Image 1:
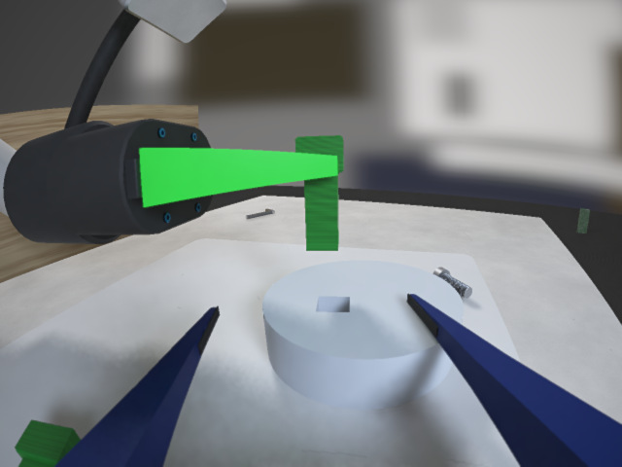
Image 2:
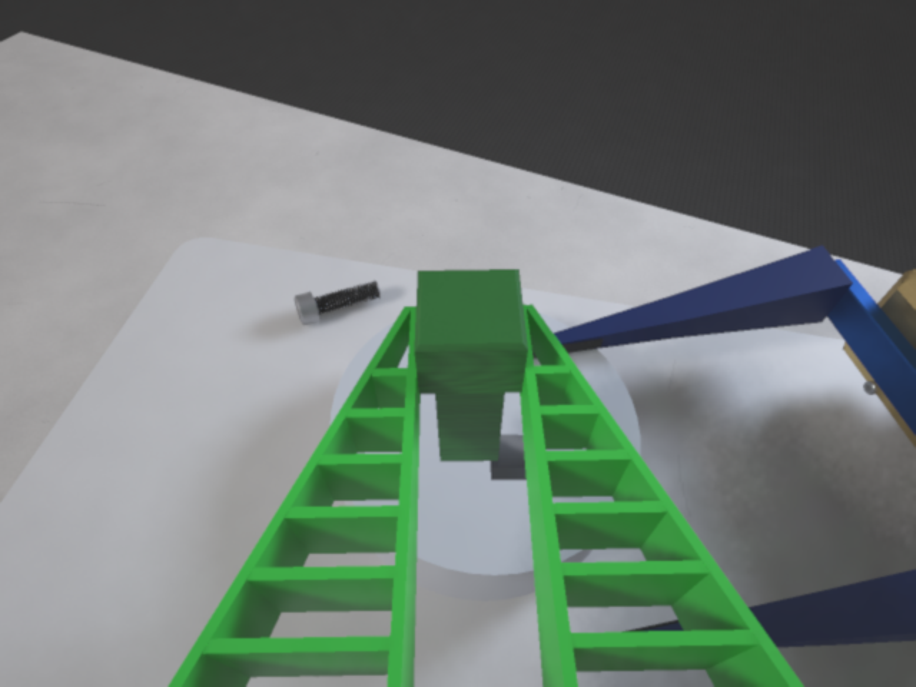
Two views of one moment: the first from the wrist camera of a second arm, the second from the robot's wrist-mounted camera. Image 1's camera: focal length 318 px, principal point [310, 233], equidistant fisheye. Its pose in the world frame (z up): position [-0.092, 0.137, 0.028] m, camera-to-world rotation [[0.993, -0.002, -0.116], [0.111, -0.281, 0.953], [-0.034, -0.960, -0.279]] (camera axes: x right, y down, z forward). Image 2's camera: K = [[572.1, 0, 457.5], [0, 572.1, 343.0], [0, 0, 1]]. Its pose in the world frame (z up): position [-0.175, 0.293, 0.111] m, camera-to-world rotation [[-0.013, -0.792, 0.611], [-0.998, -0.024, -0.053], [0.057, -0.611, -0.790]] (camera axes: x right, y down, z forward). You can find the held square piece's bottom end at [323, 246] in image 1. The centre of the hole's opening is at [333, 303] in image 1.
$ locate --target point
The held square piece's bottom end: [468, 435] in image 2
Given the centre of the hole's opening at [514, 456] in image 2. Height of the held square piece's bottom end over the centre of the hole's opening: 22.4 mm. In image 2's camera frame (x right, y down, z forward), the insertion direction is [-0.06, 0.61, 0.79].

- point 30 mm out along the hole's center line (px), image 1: [332, 241]
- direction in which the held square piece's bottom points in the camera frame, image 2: [0.01, 0.61, 0.79]
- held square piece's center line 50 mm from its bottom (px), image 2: [469, 309]
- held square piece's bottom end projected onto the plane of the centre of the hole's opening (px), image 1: [324, 288]
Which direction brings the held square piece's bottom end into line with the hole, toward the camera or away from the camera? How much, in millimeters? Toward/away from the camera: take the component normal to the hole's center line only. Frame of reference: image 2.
away, 9.0 mm
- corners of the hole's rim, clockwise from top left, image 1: [318, 296], [349, 296], [349, 312], [315, 311]
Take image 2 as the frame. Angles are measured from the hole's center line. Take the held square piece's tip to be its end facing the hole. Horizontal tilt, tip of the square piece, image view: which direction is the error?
Right
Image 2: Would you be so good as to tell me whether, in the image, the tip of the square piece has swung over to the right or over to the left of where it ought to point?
It has swung 4° over to the right.
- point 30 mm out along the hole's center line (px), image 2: [530, 403]
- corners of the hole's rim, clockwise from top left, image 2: [488, 434], [536, 435], [541, 480], [490, 479]
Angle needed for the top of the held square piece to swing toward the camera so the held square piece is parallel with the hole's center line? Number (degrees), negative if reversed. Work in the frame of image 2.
-1
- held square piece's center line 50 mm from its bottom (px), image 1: [320, 140]
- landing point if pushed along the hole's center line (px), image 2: [462, 472]
